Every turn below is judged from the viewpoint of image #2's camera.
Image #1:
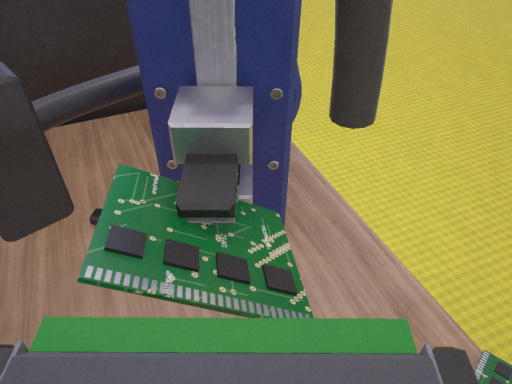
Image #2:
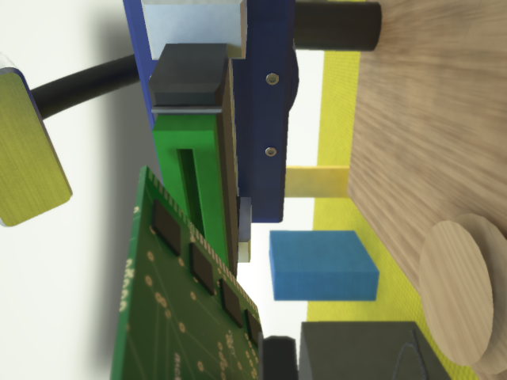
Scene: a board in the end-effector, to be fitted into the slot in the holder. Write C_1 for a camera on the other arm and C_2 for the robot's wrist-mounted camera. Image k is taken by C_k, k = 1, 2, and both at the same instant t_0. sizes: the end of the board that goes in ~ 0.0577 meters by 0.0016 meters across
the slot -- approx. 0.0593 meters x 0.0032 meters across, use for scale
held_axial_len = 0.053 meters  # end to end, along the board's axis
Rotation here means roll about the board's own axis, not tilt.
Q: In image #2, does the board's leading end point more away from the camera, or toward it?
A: away

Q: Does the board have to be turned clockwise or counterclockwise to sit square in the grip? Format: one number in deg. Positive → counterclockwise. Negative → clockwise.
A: -25

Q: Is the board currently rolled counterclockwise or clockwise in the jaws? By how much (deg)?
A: 25° counterclockwise
